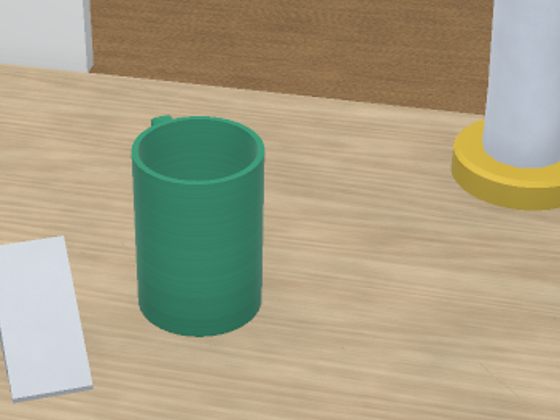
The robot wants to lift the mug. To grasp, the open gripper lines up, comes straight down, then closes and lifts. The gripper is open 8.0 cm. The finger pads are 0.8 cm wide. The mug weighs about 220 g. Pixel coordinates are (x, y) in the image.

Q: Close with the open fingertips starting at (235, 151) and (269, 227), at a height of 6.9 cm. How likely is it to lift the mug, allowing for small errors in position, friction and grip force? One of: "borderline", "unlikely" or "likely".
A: unlikely
